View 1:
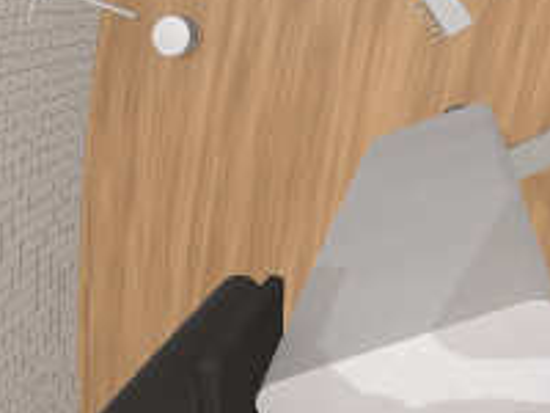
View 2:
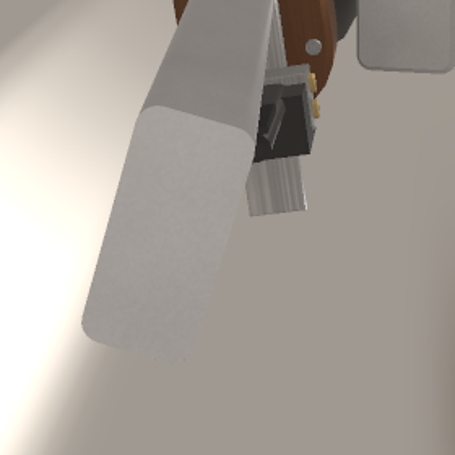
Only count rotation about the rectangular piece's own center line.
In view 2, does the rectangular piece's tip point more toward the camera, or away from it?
Toward
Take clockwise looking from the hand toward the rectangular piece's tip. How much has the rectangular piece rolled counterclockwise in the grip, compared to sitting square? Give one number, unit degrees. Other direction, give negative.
+25
